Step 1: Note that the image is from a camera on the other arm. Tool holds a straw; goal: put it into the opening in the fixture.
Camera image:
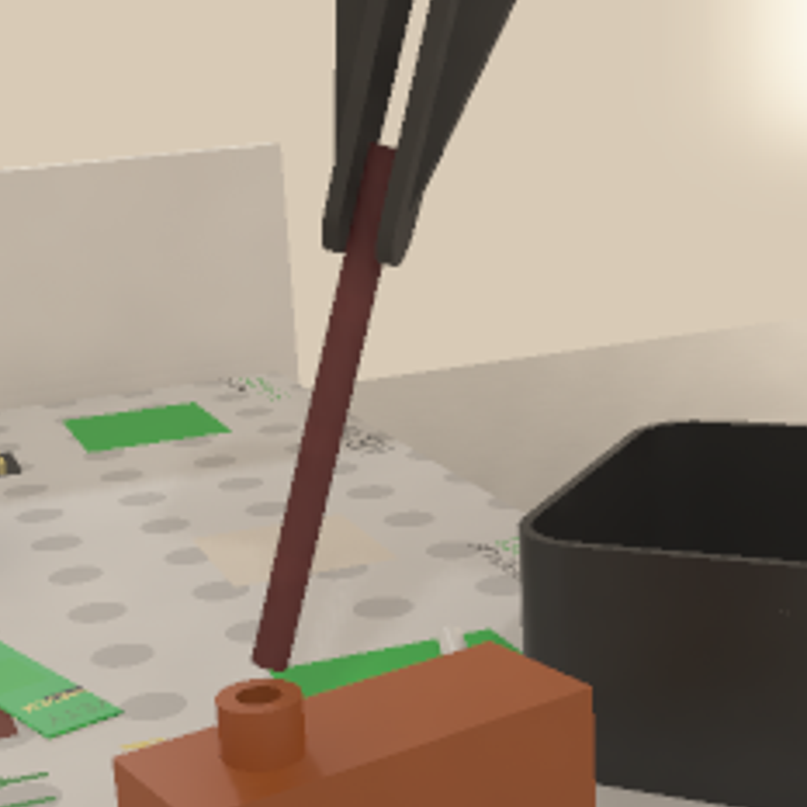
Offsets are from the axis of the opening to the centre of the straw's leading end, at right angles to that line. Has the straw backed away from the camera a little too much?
Yes
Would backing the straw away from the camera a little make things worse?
Yes
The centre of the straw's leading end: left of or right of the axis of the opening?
right
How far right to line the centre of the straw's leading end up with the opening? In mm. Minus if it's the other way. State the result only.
-2.0
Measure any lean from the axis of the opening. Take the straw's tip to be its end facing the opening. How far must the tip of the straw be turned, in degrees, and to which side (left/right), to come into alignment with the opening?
17 degrees, right
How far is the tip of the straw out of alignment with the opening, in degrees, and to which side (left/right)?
17 degrees, left
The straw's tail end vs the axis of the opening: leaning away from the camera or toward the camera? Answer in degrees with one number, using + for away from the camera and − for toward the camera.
+1
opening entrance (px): (258, 695)
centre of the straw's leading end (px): (269, 663)
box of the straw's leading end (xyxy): [251, 656, 287, 671]
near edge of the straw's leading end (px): (270, 670)
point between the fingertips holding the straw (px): (361, 257)
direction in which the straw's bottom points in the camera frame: [-0.22, 0.95, 0.23]
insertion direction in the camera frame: [0.08, 0.96, 0.27]
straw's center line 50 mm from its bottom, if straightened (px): (240, 336)
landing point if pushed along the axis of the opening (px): (270, 676)
